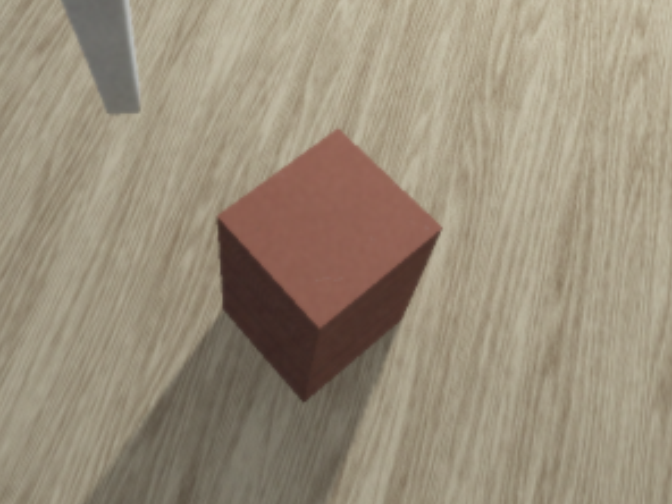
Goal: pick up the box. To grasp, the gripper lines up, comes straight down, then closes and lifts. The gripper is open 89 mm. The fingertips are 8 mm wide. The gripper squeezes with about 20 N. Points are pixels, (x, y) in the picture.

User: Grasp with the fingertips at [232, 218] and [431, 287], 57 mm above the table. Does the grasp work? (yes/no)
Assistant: yes
